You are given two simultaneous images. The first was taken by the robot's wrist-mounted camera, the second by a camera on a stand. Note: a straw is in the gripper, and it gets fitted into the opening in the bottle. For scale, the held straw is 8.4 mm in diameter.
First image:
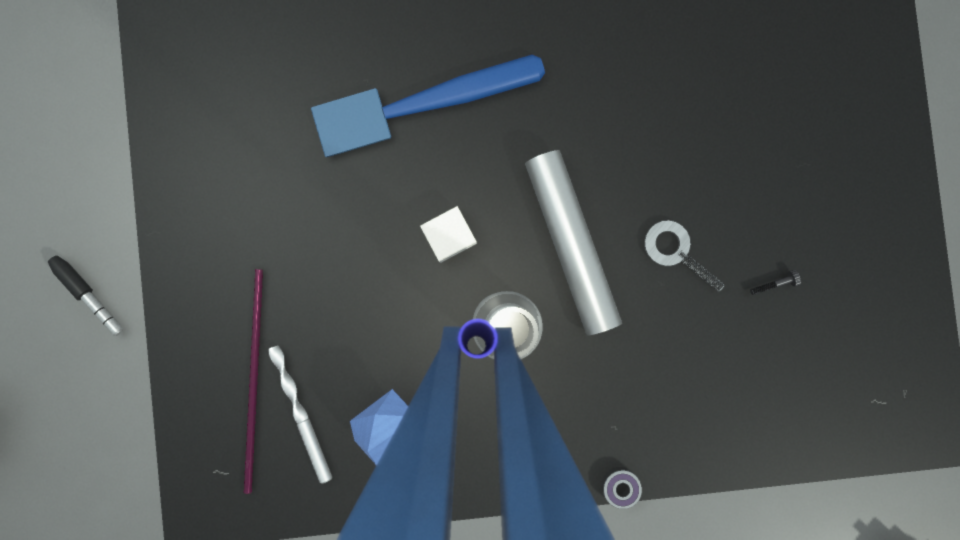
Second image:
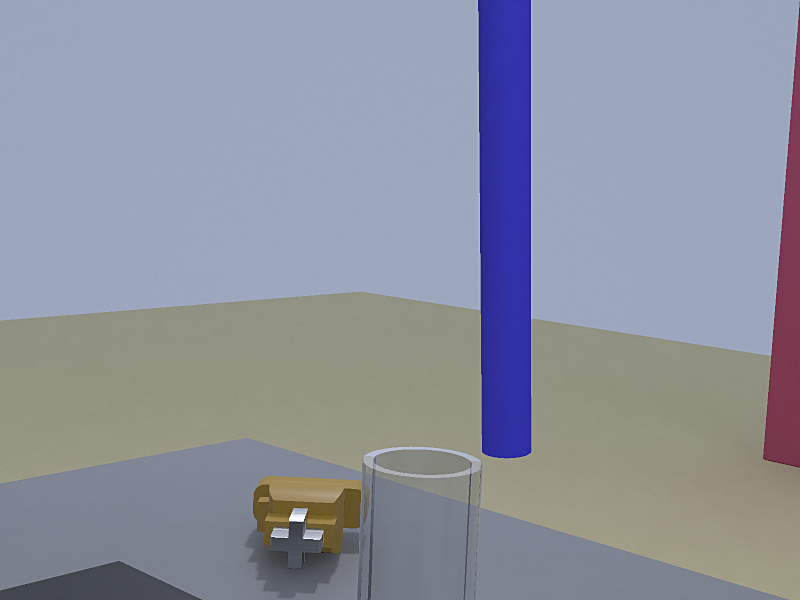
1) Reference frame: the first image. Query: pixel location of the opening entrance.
(513, 332)

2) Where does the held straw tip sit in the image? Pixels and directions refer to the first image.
(476, 345)

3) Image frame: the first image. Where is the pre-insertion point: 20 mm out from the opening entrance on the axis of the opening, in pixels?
(515, 334)

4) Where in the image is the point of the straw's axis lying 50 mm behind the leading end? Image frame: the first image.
(476, 343)

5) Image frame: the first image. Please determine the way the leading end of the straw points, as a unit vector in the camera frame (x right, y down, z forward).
[-0.01, 0.11, 0.99]

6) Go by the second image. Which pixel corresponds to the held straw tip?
(506, 450)

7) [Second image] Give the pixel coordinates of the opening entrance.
(422, 461)

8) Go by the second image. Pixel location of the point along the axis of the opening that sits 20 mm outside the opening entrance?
(427, 351)

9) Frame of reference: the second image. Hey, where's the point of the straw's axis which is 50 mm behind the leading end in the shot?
(505, 157)

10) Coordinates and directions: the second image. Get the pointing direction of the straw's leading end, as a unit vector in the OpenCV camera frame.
[0.02, 0.99, 0.17]

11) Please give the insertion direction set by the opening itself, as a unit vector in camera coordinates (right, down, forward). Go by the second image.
[-0.04, 0.99, 0.12]

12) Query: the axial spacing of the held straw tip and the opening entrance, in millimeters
4.7 mm

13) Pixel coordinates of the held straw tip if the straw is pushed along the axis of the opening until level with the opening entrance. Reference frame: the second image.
(505, 477)

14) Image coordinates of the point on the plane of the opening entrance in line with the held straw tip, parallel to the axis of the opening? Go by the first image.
(476, 344)

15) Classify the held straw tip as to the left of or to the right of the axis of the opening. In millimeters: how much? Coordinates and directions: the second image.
Right, 14.5 mm

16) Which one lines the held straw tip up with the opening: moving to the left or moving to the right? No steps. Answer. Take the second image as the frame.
Left

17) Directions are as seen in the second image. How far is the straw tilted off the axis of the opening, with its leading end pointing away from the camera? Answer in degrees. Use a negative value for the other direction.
2.8

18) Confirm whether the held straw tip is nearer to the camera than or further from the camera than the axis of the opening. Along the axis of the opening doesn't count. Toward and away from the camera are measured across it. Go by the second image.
Nearer
